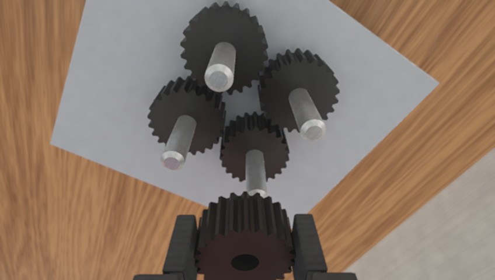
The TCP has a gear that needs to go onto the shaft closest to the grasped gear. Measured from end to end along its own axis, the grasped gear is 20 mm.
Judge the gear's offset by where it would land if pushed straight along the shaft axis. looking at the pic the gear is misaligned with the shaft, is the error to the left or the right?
to the left
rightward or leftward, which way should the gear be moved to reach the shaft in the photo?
rightward
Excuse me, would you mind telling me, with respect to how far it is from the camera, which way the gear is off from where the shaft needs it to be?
Too far from the camera
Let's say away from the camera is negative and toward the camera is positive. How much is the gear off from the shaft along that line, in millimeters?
-6 mm
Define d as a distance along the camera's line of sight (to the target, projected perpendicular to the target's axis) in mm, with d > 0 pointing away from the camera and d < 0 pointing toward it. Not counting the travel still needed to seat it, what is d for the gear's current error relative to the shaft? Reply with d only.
6
